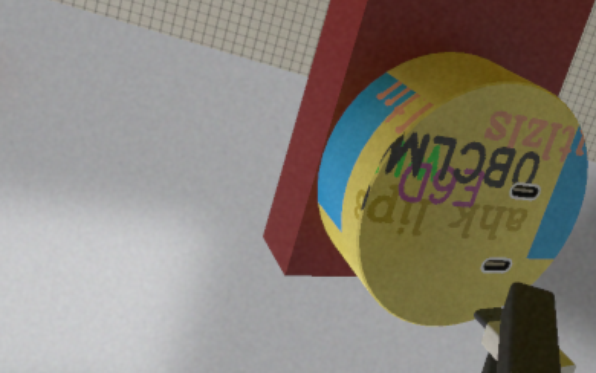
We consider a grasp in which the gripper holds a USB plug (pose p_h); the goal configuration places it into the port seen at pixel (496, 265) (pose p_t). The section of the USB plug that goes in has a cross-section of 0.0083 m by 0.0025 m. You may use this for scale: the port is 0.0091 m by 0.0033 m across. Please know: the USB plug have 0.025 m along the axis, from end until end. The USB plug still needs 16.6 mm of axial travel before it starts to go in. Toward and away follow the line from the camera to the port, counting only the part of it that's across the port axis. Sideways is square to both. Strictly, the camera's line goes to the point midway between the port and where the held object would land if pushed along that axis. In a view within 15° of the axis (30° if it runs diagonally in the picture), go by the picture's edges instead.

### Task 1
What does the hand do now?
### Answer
Turn the USB plug 4° clockwise, as seen from its rear end. Move the USB plug 9.8 mm toward the top of the picture and 9.8 mm away from the viewer. Then slide it straight in.

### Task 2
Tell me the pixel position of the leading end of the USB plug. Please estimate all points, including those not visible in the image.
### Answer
(487, 312)

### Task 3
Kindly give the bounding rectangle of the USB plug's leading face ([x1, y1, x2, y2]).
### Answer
[472, 306, 501, 317]

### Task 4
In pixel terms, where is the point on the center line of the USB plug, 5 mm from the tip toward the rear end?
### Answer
(499, 324)

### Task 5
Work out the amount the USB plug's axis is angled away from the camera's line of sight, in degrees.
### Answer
50

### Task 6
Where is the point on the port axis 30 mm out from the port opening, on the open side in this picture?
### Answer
(568, 332)

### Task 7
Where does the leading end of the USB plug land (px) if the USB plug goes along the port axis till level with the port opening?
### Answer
(452, 274)

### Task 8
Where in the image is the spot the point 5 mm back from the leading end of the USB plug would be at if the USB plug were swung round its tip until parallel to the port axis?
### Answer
(499, 324)
